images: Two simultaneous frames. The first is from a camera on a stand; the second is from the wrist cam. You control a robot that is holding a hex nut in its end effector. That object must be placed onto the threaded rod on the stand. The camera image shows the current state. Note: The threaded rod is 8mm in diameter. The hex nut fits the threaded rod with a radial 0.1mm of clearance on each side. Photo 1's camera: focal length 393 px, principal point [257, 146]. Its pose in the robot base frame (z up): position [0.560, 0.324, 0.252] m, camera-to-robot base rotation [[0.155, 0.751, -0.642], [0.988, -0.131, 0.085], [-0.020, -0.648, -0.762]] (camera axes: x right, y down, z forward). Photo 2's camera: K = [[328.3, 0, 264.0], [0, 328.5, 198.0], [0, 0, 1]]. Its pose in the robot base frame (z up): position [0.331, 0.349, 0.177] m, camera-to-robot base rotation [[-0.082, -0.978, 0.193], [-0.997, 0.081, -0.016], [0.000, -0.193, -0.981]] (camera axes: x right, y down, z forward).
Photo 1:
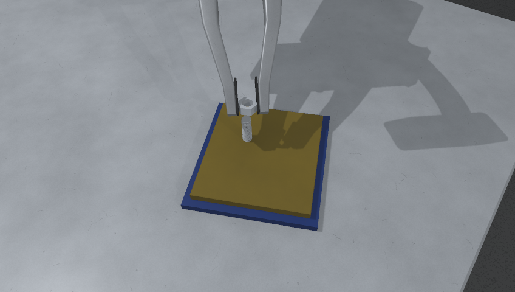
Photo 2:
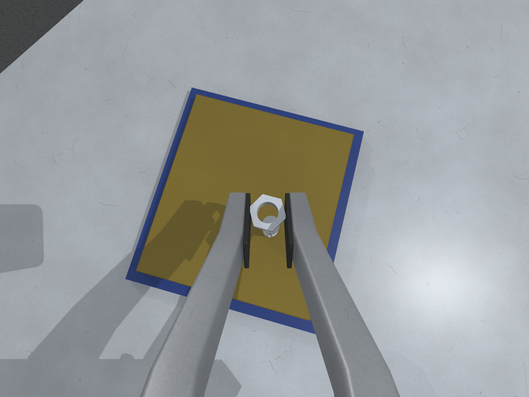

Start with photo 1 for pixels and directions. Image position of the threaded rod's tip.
[246, 119]

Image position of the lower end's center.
[247, 109]

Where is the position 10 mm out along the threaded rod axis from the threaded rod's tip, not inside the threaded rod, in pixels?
[245, 109]

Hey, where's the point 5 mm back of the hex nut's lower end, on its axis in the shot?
[247, 104]

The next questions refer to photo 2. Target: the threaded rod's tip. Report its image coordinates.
[270, 224]

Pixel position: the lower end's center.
[267, 214]

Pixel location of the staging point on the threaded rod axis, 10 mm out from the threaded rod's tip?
[271, 221]

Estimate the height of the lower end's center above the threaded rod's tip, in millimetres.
12

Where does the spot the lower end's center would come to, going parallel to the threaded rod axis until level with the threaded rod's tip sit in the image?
[267, 218]

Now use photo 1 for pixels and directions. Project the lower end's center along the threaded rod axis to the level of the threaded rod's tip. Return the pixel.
[248, 121]

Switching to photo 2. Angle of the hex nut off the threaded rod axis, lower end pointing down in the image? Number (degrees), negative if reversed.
-1

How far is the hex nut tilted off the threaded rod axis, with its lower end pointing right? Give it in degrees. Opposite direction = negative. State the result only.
1

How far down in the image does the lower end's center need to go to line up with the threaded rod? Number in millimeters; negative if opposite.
2

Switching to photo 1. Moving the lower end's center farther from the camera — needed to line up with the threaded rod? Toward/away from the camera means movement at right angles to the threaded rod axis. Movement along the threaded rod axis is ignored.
Yes

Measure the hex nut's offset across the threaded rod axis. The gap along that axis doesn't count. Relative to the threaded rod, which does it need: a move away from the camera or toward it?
away
